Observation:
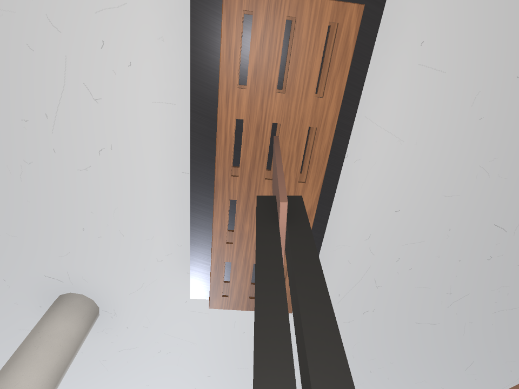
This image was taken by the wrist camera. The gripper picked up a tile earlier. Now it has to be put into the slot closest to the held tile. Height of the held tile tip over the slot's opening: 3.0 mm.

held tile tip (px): (275,163)
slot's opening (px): (272,152)
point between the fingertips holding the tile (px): (278,208)
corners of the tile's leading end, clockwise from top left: (273,136), (278,136), (276,187), (272,187)
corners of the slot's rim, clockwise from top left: (272,122), (280,123), (272,180), (264,179)
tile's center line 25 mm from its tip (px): (276,182)
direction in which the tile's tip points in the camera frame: [0.01, -0.52, 0.86]
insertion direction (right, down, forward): [-0.02, -0.46, 0.89]
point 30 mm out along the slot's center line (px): (276,171)
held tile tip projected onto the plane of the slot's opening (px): (274,161)
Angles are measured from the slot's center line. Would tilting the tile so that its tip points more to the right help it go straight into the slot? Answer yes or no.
no
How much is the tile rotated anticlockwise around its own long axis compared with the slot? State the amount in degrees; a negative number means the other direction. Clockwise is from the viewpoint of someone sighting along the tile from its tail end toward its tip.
+6
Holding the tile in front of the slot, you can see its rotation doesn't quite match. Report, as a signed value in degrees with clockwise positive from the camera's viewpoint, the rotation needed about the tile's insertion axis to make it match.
+6 degrees
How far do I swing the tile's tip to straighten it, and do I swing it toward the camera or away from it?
3°, away from the camera
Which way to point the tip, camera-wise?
Away from the camera.
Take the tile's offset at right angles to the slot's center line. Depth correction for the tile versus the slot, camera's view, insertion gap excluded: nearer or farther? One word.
nearer
